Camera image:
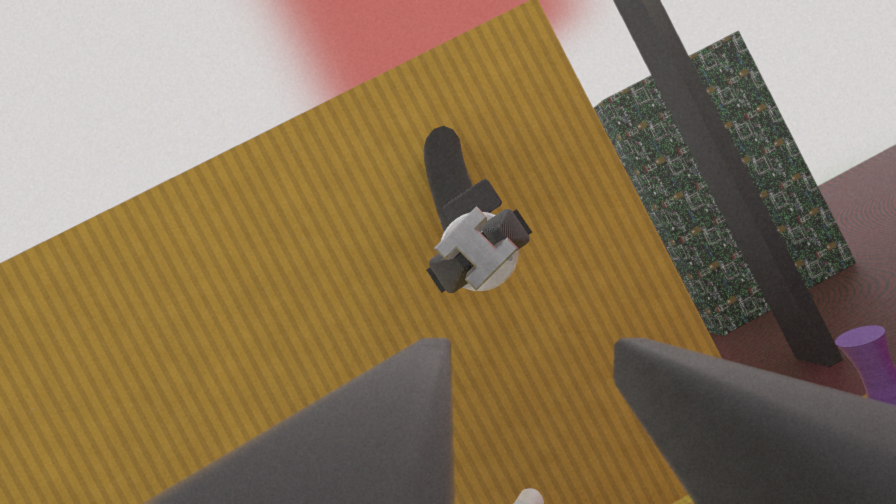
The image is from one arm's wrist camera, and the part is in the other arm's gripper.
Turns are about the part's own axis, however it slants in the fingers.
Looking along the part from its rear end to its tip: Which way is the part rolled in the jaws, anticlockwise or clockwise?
Clockwise
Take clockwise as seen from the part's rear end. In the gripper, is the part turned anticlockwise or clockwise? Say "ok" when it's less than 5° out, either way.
Clockwise
